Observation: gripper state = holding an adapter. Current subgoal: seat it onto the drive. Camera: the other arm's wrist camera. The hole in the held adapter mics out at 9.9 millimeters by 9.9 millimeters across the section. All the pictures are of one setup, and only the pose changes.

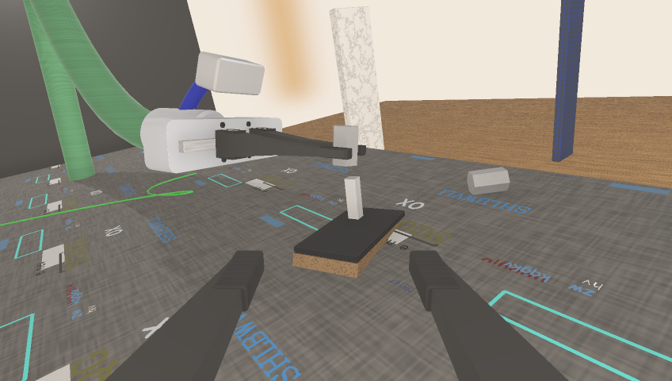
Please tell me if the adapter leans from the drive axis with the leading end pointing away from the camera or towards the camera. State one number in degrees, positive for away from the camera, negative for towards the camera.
-3
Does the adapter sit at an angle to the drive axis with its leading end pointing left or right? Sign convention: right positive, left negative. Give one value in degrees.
-8
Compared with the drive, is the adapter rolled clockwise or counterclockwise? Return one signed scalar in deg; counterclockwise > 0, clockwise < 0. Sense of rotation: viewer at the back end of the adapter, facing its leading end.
4

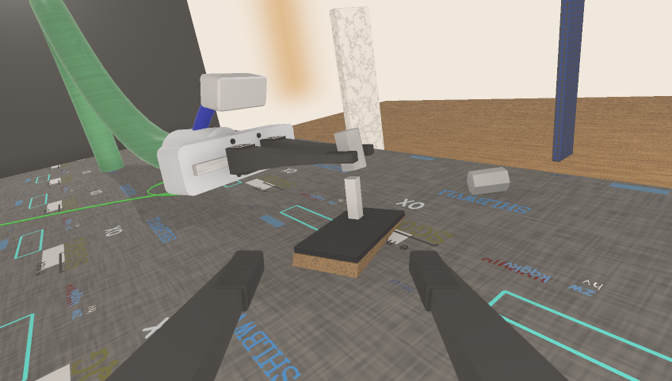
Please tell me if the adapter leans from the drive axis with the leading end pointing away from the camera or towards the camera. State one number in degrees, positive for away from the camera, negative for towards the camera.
-3
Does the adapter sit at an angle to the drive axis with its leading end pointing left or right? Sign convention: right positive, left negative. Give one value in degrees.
7
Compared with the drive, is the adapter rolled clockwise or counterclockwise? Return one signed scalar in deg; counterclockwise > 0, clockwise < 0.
-5

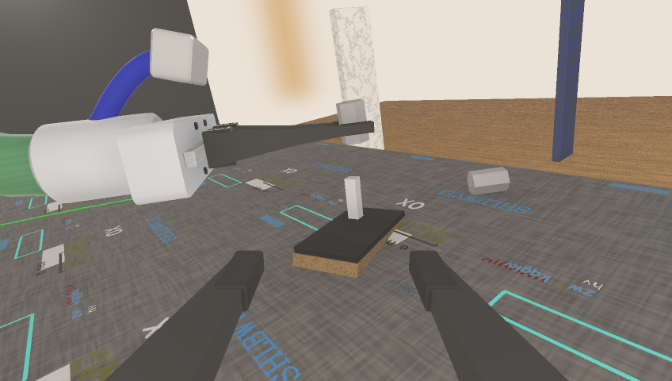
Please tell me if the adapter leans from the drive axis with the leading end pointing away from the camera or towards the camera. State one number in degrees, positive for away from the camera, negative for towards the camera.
4
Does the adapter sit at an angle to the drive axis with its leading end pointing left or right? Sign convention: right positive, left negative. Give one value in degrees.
4
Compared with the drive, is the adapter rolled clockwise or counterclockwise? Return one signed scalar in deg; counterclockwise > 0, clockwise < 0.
14

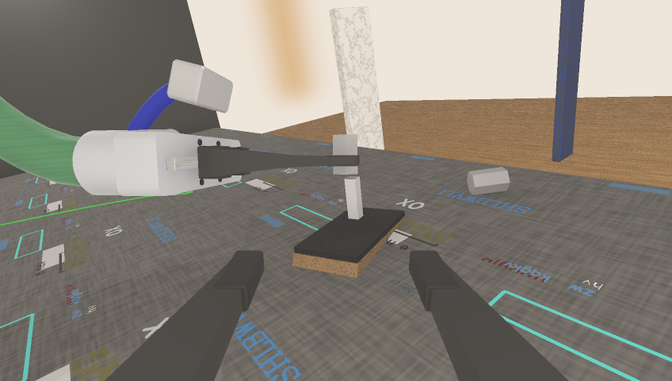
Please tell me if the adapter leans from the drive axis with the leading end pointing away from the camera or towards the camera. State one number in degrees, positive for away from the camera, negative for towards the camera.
-10
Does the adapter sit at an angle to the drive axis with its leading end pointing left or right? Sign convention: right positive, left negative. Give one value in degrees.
-5
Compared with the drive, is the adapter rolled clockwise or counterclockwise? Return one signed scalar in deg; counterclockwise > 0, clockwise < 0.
-1

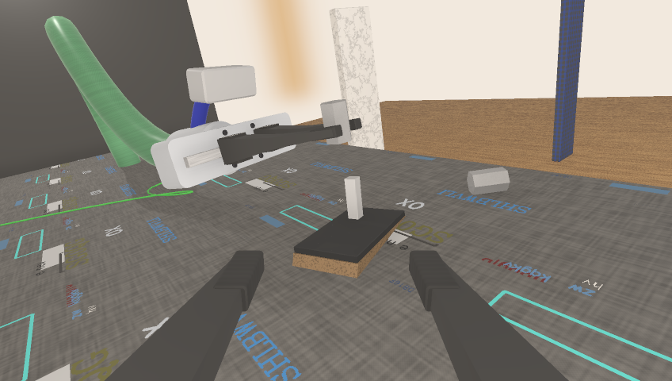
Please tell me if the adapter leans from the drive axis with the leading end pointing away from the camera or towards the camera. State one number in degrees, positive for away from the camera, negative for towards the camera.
5
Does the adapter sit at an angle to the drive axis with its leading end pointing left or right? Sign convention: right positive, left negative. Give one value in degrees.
3
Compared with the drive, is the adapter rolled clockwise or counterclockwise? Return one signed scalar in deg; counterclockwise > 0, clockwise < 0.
-4

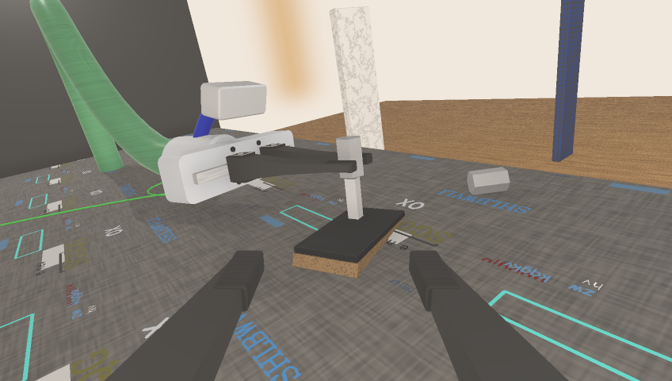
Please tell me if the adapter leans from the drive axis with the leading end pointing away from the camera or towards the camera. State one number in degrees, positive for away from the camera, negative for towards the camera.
0
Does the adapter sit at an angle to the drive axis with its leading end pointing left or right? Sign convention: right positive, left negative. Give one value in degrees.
0
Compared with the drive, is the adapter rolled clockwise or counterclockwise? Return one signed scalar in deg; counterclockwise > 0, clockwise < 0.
0

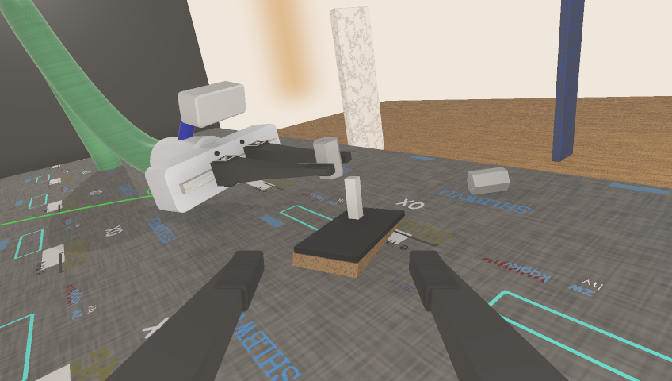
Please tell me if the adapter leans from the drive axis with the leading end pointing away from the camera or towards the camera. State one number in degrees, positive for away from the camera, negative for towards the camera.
7
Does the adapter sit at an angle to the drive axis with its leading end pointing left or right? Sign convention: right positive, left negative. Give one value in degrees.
4
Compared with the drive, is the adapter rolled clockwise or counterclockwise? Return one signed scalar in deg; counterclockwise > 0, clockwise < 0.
-4
